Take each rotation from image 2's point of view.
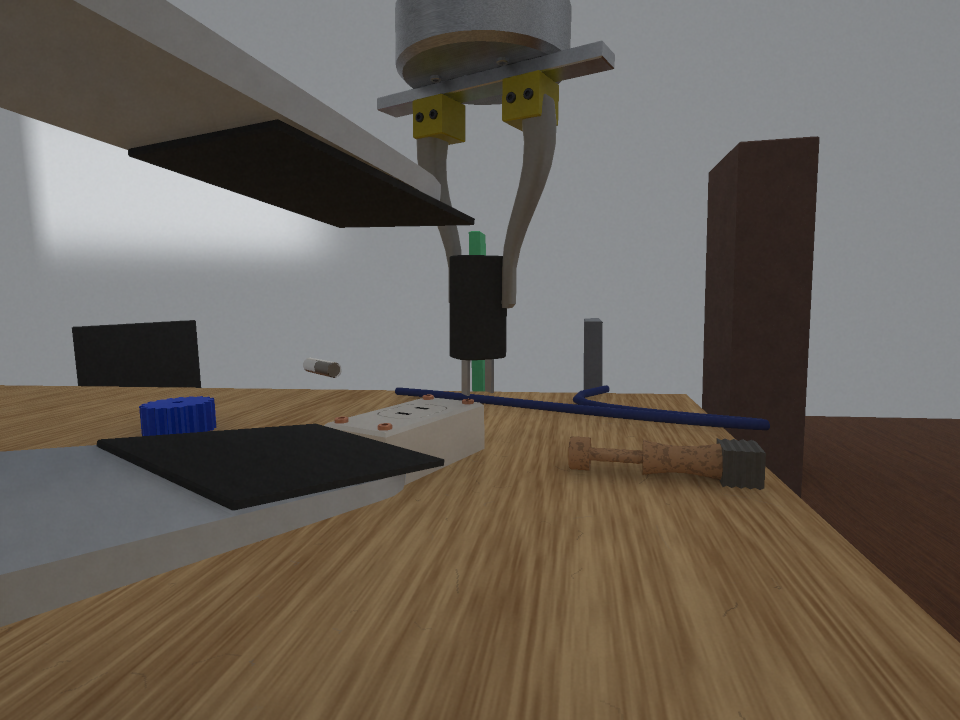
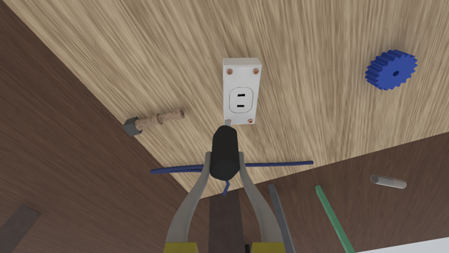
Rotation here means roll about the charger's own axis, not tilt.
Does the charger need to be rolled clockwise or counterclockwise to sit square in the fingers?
counterclockwise

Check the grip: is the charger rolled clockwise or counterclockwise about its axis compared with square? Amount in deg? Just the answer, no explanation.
29° clockwise
